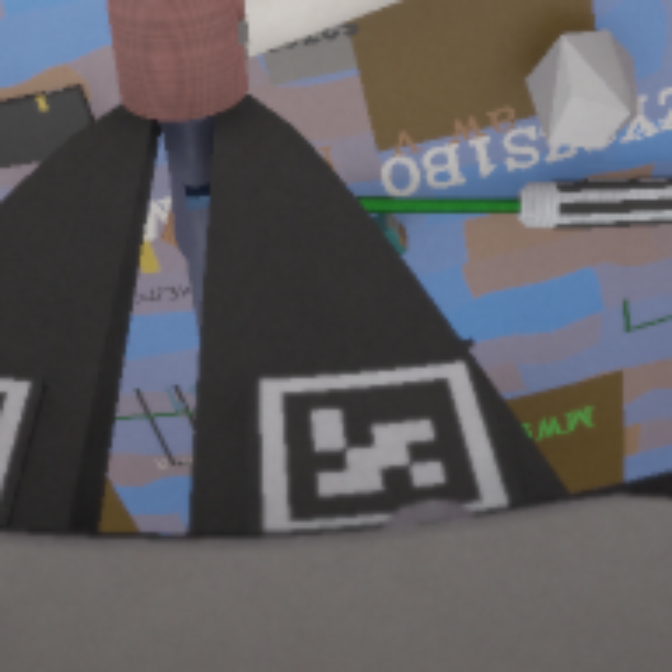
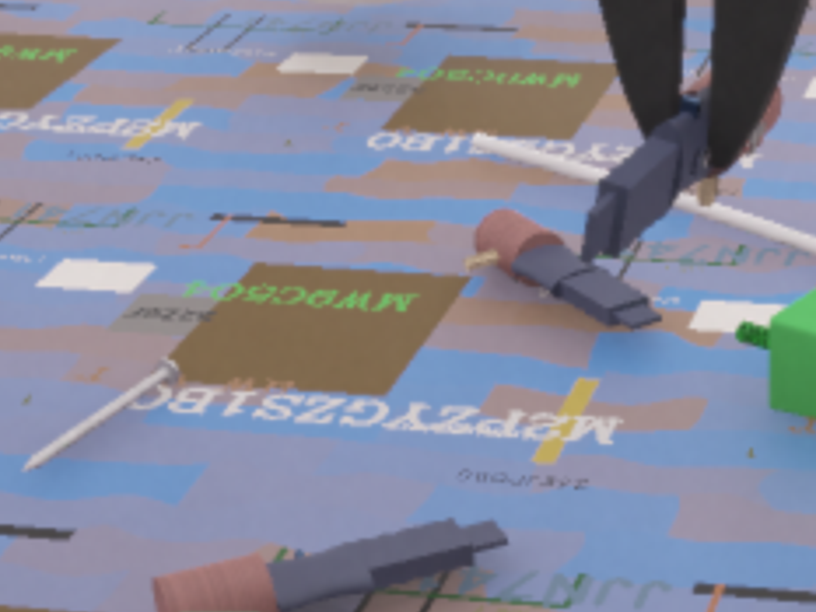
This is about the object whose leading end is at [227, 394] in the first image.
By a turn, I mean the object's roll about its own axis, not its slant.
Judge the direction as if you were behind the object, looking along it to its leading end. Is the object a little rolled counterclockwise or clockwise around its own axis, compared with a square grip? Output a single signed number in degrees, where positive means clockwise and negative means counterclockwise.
-8
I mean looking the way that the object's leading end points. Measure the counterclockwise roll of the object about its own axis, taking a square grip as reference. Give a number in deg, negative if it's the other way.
+8
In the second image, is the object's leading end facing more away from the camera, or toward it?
toward
